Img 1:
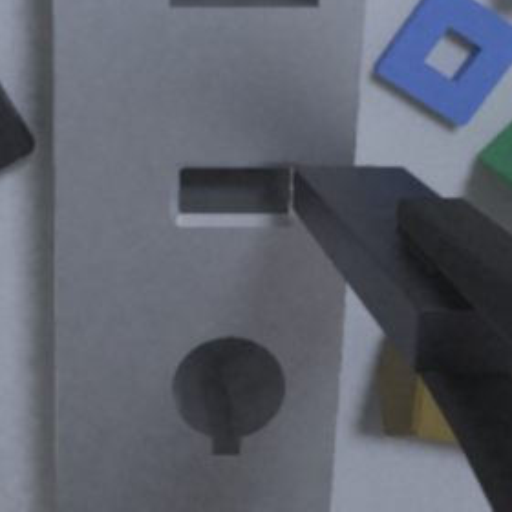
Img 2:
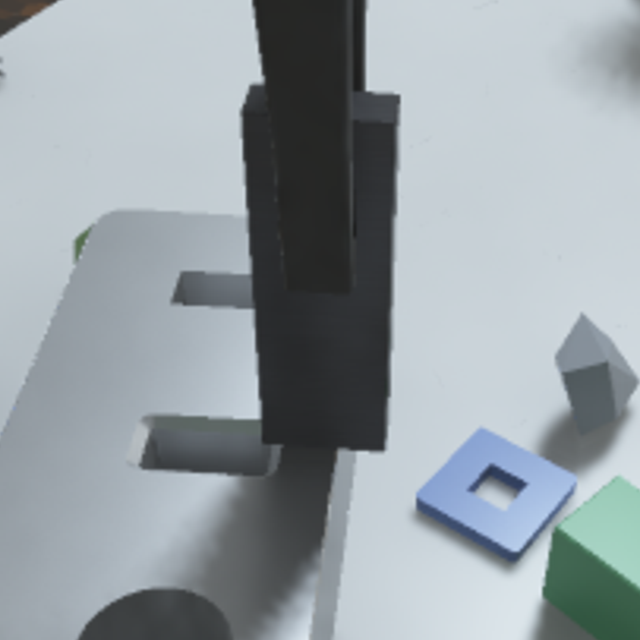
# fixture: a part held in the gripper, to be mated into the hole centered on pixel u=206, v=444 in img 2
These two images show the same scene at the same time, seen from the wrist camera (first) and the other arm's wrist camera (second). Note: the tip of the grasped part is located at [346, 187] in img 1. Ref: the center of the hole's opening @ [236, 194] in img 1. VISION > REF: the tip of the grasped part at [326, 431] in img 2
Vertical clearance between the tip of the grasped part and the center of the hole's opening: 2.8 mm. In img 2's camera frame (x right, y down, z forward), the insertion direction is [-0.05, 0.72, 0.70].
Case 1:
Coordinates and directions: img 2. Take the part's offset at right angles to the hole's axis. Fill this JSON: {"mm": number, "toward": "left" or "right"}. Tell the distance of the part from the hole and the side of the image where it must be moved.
{"mm": 22.1, "toward": "left"}

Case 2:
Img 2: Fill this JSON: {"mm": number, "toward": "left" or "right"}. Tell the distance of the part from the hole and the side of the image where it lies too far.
{"mm": 22.1, "toward": "right"}

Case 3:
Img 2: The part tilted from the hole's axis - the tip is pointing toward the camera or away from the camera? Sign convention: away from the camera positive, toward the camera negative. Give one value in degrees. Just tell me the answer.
-2
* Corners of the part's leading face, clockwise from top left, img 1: [293, 165], [403, 165], [400, 209], [290, 208]
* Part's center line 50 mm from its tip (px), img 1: [447, 288]
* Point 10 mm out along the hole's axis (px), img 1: [245, 211]
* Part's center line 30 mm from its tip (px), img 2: [324, 303]
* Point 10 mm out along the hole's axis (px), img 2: [201, 406]
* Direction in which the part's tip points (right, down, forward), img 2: [-0.06, 0.74, 0.67]
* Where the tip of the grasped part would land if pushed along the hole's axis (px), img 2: [327, 442]
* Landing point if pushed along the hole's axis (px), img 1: [343, 182]

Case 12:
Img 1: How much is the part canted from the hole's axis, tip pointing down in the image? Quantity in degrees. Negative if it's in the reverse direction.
+2

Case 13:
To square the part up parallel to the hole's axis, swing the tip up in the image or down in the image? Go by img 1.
Up
